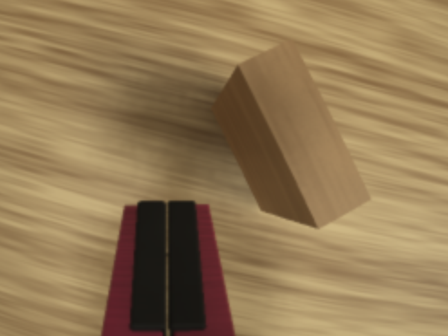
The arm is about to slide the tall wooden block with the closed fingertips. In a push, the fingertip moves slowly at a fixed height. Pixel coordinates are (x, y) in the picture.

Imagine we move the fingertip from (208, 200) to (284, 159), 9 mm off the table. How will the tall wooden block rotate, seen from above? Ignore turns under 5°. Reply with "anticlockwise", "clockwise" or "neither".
anticlockwise
